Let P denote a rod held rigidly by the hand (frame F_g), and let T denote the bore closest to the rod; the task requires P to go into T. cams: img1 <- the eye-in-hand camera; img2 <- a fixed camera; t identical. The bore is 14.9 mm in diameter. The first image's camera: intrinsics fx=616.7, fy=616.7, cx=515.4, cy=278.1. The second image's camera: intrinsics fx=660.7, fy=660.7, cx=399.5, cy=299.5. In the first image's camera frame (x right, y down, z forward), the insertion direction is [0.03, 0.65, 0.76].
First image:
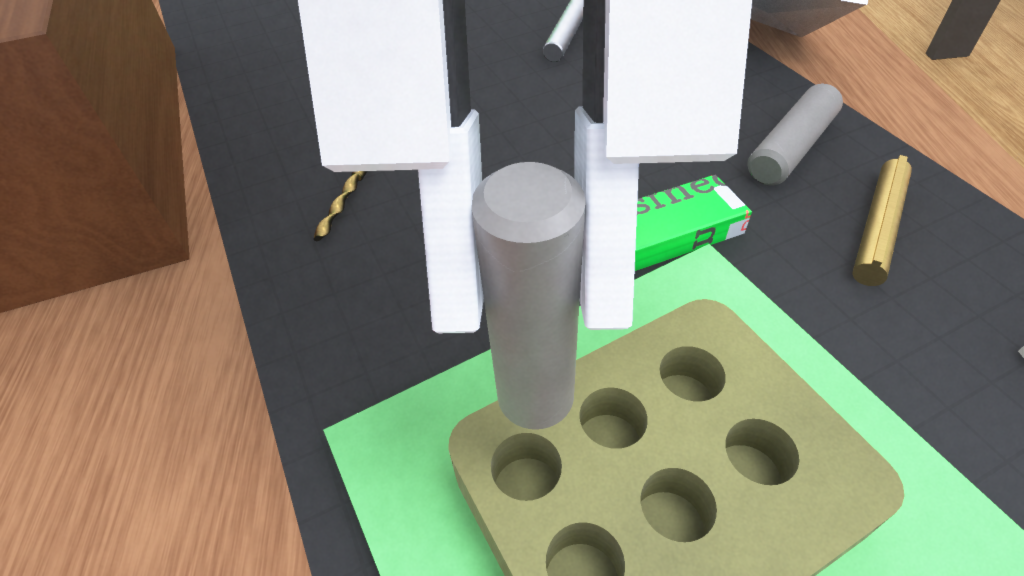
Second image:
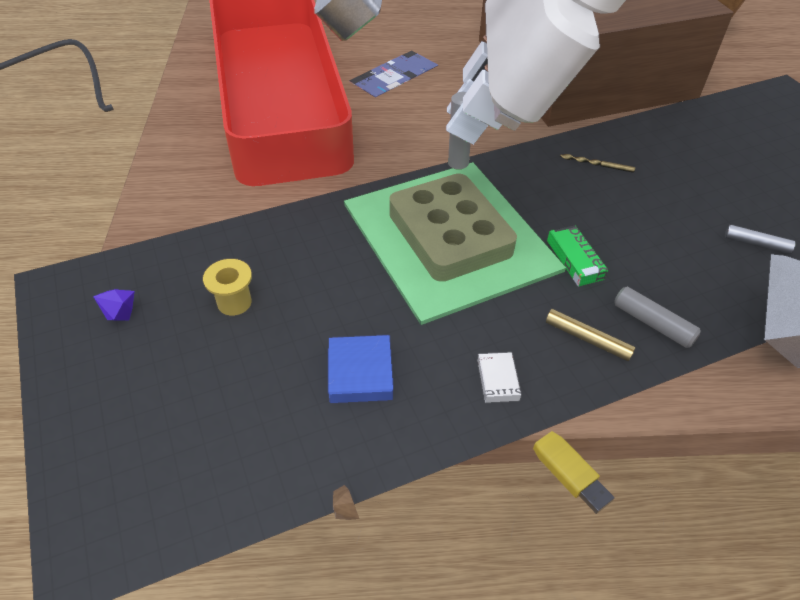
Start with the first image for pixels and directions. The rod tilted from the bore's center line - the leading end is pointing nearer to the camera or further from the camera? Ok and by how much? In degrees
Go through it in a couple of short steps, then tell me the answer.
Leading end at (535, 398)
50 mm back along its center line: (528, 199)
If it were straight, that would be at (531, 192)
The difference has a component of 6.6 px nearer to the camera
At about 5.44 px/mm, that's 6.6 / 5.44 = 1.2 mm
Its top leans asin(1.2 / 50) = 1° that way, so its leading end points further from the camera
Answer: 1 deg further
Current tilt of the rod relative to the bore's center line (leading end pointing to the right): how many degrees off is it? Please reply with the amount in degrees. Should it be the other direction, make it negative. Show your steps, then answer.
Leading end at (535, 398)
50 mm back along its center line: (528, 199)
If it were straight, that would be at (531, 192)
The difference has a component of 4.2 px to the left
At about 8.14 px/mm, that's 4.2 / 8.14 = 0.5 mm
Its top leans asin(0.5 / 50) = 1° that way, so its leading end points to the right
Answer: +1
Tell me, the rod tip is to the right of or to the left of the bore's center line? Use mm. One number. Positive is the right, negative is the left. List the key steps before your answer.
Leading end at (535, 398), bore at (526, 465)
Gap along the axis ≈ 22.2 mm
Pushed straight in, it lands at (536, 451)
Its miss has a component of 11.0 px to the right
Scale that way ≈ 4.75 px/mm
Offset = 11.0 / 4.75 = 2.3 mm
Answer: +2.3
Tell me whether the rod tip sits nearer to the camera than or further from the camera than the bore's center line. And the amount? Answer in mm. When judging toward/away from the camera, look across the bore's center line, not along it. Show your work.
The first image: leading end at (535, 398), bore at (526, 465)
The second image: leading end at (458, 164), bore at (451, 188)
Let g be the gap along the axis, d the offset away from the first image's camera, and s the offset to the right in the first image
s ≈ 2.3 mm
In the first image it looks 11.8 mm out along the axis: 0.41 g + 0.91 d - 0.02 s = 11.8
In the second image it looks 15.8 mm out along the axis: 0.77 g + 0.04 d - 0.63 s = 15.8
Solving: g = 22.2 mm, d = 3.0 mm
Answer: 3.0 mm further
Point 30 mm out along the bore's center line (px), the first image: (522, 391)
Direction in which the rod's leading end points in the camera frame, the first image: [0.04, 0.64, 0.77]
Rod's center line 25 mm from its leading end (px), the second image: (460, 133)
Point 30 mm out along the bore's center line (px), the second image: (454, 152)
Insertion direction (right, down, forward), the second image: [-0.01, 0.65, 0.76]
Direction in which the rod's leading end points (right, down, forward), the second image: [0.01, 0.66, 0.75]
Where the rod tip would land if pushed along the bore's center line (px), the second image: (455, 190)
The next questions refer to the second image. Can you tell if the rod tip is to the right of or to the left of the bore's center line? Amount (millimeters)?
3.2 mm right
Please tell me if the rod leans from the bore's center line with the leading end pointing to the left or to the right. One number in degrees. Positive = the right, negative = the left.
+1
